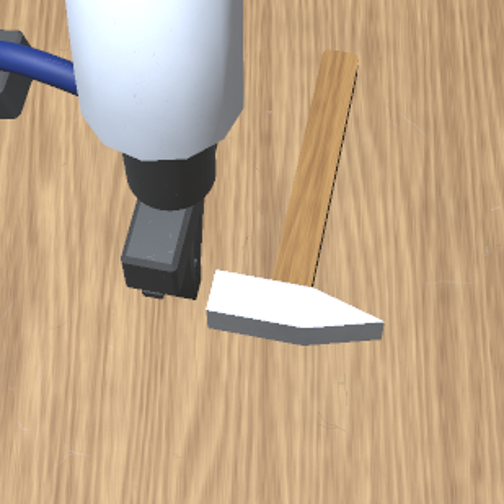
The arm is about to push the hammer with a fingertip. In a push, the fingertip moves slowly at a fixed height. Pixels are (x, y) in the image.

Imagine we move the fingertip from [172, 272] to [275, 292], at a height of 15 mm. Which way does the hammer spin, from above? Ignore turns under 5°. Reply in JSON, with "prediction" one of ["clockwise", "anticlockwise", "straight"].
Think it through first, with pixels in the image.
In the image, it goes mostly right.
The center of mass is at [283, 297].
The push's line passes through the center of mass.
Pushing right, through the center of mass, slides it with almost no turn.
Answer: {"prediction": "straight"}
